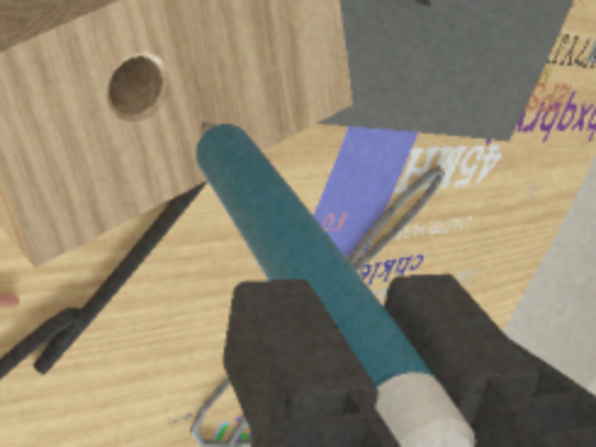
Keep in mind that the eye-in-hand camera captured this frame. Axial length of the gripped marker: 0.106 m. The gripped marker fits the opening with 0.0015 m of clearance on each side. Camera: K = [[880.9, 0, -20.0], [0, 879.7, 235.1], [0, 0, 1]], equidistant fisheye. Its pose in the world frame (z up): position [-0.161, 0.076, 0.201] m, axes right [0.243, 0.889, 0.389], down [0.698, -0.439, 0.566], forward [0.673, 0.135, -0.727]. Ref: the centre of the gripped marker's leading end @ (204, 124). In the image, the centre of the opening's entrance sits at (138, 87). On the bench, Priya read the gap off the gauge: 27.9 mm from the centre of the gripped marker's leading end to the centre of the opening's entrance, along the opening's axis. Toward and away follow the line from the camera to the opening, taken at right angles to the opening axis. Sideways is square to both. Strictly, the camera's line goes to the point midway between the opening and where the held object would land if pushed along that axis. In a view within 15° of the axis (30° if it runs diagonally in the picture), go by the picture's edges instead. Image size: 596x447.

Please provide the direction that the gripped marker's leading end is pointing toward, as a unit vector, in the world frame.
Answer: [0.28, 0.30, -0.91]
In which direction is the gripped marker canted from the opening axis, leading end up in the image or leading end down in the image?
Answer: up
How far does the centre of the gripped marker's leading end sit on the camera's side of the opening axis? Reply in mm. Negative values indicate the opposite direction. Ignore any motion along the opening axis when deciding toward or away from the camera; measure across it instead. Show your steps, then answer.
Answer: Leading end at (204, 124), opening at (138, 87)
Gap along the axis ≈ 27.9 mm
Pushed straight in, it lands at (139, 85)
Its miss has a component of 1.0 px toward the camera
Scale that way ≈ 3.51 px/mm
Offset = 1.0 / 3.51 = 0.3 mm
Answer: 0.3
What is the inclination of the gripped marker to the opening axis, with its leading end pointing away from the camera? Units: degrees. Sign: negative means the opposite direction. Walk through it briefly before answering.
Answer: Leading end at (204, 124)
50 mm back along its center line: (281, 232)
If it were straight, that would be at (364, 227)
The difference has a component of 55.1 px toward the camera
At about 3.92 px/mm, that's 55.1 / 3.92 = 14.1 mm
Its rear end leans asin(14.1 / 50) = 16° that way, so its leading end points away from the camera
Answer: 16
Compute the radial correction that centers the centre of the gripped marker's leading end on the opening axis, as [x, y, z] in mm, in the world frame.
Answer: [0.5, -0.2, 0.1]
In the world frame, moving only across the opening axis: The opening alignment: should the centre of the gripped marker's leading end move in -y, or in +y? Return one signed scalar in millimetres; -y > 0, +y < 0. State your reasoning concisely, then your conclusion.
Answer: Move down in the image ≈ 0.5 mm, along [0.62, -0.77, 0.11]
Move away from the camera ≈ 0.3 mm, along [0.76, 0.63, 0.14]
y: 0.5 × -0.77 + 0.3 × 0.63 = -0.2 mm
Answer: 0.2
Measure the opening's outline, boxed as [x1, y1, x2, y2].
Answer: [111, 57, 165, 116]
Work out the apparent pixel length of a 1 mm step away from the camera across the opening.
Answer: 3.5
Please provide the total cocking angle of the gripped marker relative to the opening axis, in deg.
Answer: 19 degrees
